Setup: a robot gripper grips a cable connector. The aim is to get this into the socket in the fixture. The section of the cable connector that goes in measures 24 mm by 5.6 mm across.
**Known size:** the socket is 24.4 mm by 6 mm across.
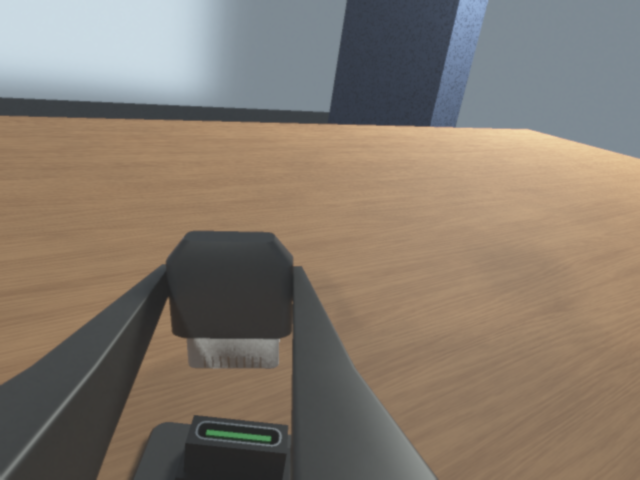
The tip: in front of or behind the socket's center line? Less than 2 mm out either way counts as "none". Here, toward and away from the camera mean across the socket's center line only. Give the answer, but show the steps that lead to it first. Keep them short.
Tip at (234, 362), socket at (239, 433)
Gap along the axis ≈ 28.8 mm
Pushed straight in, it lands at (226, 442)
Its miss has a component of 10.0 px toward the viewer
Scale that way ≈ 2.68 px/mm
Offset = 10.0 / 2.68 = 3.7 mm
=> In front
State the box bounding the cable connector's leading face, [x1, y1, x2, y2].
[188, 355, 278, 369]
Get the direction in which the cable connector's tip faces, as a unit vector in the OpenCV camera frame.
[-0.04, 0.92, 0.38]
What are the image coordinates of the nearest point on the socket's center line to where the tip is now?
(248, 354)
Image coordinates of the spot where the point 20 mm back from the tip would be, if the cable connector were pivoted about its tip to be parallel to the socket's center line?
(240, 298)
